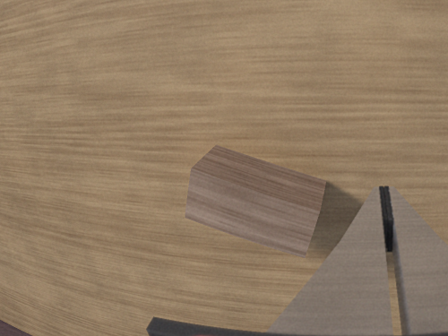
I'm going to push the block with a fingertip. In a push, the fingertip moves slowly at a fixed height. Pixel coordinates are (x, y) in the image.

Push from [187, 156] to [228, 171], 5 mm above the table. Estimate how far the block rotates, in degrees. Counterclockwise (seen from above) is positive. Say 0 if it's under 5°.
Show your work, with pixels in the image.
In the image, it goes mostly right.
The center of mass is at [256, 199]. Projected to the push's height, it's at [263, 187].
The push's line passes through the center of mass.
Pushing right, through the center of mass, slides it with almost no turn.
Answer: 0
